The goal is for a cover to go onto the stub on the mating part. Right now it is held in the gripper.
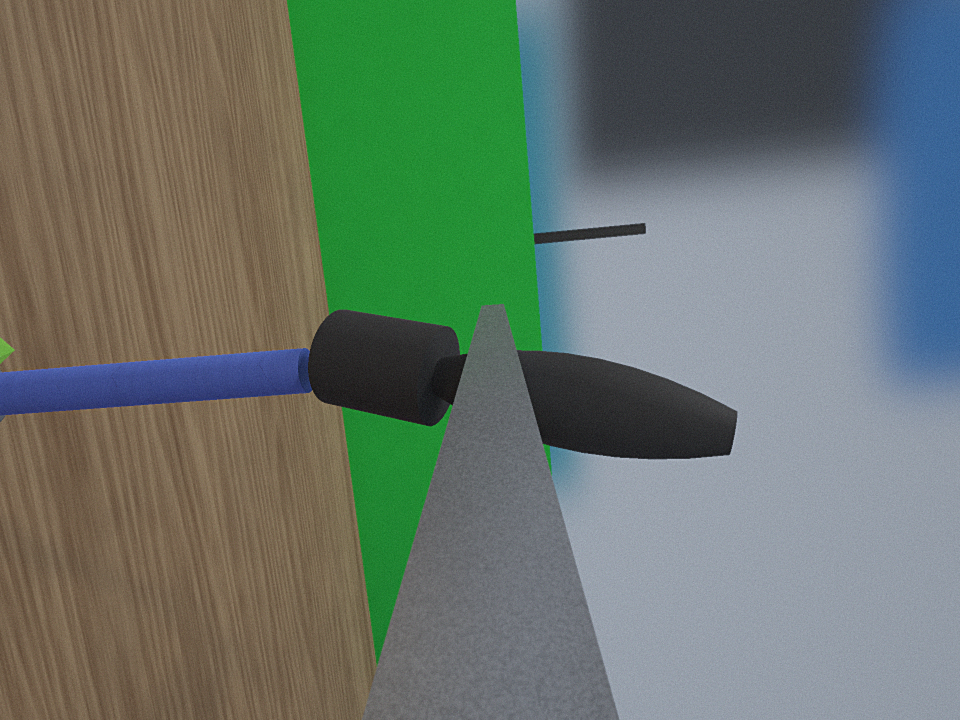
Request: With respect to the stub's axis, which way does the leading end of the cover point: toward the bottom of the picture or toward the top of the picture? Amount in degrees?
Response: Up, 14°
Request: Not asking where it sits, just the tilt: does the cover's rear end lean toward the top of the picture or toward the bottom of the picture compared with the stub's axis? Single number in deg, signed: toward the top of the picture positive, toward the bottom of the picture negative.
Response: -14
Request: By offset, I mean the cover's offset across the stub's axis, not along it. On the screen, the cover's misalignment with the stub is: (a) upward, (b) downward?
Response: (a) upward
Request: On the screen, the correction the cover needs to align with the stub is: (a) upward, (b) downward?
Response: (b) downward
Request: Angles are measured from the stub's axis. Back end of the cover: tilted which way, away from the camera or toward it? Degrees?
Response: Toward the camera, 14°
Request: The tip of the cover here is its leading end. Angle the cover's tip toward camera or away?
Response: toward
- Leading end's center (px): [336, 356]
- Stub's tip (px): [306, 370]
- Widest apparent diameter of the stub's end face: 45 px
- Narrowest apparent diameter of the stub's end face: 17 px
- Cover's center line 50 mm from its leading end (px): [583, 404]
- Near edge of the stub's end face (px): [298, 371]
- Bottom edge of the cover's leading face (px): [330, 402]
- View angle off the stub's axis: 68°
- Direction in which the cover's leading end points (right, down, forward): [-0.93, -0.17, 0.32]
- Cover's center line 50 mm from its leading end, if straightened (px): [589, 336]
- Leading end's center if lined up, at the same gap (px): [338, 368]
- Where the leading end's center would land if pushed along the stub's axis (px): [304, 358]
